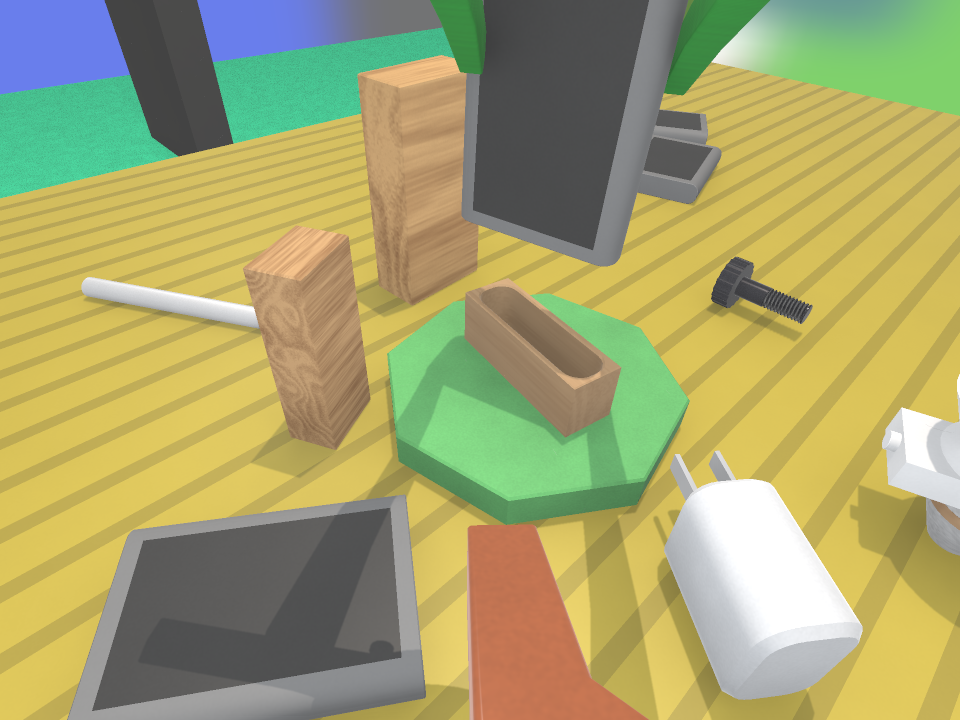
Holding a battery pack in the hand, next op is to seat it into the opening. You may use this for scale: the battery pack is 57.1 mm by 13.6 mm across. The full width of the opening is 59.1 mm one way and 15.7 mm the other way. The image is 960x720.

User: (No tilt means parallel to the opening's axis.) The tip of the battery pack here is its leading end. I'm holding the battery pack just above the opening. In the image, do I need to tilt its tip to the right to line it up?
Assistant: Yes
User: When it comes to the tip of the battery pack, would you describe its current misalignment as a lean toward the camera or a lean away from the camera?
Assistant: Away
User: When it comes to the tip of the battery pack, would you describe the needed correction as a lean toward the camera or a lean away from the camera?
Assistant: Toward
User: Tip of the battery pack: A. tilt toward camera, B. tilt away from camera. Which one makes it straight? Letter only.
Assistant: A
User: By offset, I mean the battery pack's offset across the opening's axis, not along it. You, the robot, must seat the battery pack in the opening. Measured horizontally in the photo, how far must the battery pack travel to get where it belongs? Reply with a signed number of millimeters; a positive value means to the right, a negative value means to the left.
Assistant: +3.5 mm
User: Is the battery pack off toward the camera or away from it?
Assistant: away
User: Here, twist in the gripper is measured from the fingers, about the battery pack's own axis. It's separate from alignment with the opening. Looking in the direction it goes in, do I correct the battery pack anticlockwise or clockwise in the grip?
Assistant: anticlockwise
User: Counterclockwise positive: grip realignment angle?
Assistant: +22°
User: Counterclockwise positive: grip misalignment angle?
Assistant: -22°
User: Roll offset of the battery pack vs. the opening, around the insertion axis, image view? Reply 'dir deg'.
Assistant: ccw 26
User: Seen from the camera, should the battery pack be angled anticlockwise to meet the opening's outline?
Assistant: No
